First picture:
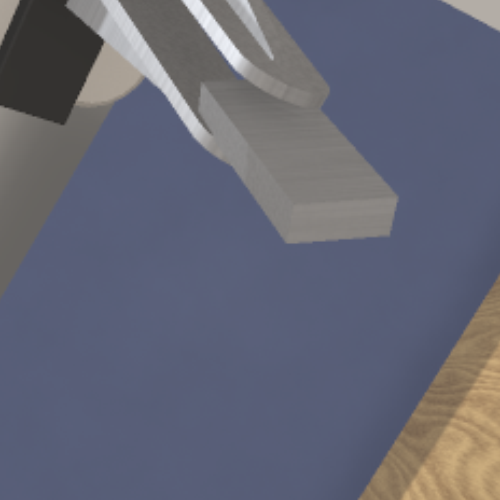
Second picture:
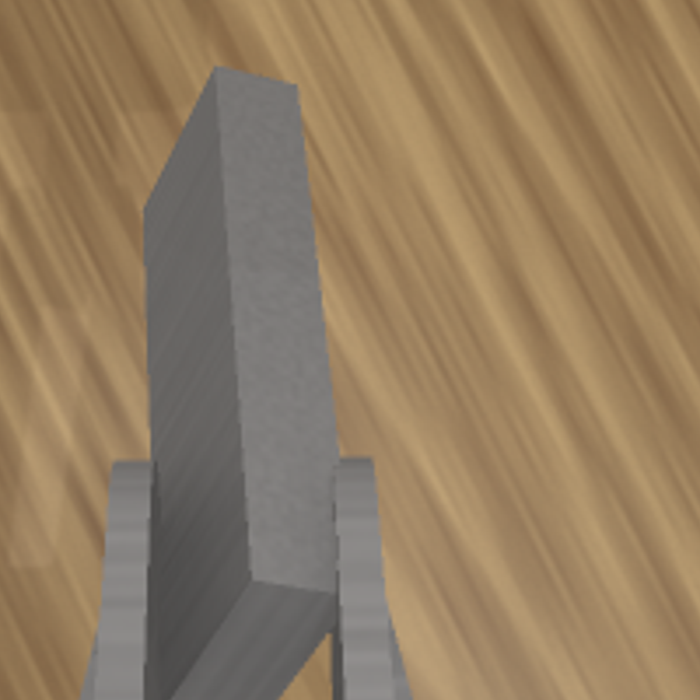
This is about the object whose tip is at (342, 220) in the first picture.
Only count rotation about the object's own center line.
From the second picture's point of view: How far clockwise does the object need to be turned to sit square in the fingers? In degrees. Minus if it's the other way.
-22
